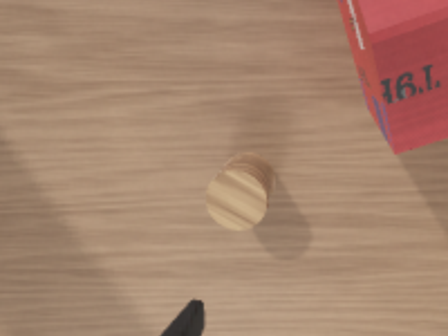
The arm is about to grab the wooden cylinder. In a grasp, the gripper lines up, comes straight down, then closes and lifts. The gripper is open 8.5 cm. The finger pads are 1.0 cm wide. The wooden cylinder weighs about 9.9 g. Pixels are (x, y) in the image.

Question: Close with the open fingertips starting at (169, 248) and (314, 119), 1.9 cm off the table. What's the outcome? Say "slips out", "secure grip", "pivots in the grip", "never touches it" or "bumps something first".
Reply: secure grip
